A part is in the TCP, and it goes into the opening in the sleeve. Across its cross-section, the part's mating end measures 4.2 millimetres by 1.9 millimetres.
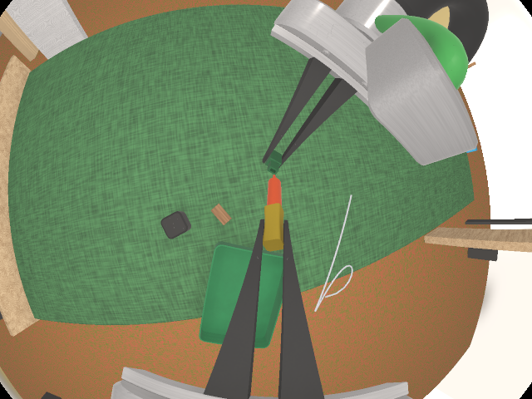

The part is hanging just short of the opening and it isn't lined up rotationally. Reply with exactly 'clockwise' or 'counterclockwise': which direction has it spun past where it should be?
clockwise
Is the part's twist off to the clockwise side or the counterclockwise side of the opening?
clockwise
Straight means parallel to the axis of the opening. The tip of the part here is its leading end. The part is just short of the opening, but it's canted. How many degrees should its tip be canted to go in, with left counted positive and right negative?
-2°
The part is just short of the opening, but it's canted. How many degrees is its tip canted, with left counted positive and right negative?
+2°
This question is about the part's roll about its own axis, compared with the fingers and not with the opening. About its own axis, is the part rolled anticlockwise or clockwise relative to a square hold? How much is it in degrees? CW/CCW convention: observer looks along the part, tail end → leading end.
Unclear from this view: somewhere between 5 deg anticlockwise and 54 deg anticlockwise. I'd look again from closer, or from another side.
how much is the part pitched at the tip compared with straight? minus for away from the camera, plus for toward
+2°
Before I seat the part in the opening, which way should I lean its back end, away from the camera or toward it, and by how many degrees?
Toward the camera, by 2 degrees.
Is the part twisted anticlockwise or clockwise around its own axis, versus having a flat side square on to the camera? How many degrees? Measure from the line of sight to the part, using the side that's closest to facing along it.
Can't tell exactly from this view: probably between 10 deg anticlockwise and 60 deg anticlockwise. A closer look or another angle would help.
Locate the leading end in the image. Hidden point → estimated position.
(274, 176)
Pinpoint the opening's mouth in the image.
(272, 170)
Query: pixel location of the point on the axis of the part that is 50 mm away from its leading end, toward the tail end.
(273, 234)
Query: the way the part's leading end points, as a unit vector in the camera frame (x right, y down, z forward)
[0.04, -0.70, 0.71]
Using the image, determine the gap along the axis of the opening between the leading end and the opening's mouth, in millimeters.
6.3 mm
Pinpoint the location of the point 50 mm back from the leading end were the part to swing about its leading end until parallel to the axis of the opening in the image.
(271, 232)
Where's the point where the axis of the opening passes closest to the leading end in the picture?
(272, 175)
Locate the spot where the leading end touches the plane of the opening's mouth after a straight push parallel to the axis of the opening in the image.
(275, 171)
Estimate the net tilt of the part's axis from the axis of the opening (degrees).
2 deg
